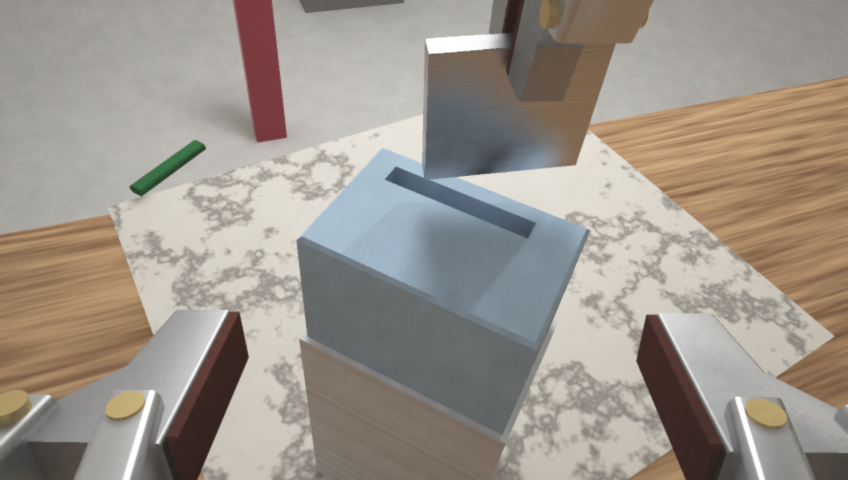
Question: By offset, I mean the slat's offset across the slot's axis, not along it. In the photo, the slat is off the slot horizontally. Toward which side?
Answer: The right side

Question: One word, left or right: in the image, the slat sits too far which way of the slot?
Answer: right

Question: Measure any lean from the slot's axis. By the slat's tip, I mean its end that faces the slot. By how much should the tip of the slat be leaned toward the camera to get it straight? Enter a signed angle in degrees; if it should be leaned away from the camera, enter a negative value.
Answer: 7°

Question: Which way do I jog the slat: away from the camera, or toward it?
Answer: toward

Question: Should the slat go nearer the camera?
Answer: Yes

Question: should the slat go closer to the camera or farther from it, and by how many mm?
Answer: closer to the camera, 7.7 mm

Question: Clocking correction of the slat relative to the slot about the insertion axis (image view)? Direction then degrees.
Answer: CW 36 deg

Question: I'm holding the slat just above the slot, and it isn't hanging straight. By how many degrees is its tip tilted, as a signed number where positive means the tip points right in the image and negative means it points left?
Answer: 2°

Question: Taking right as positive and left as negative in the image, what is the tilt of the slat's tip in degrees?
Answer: 2°

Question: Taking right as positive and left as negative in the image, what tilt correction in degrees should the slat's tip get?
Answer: -2°
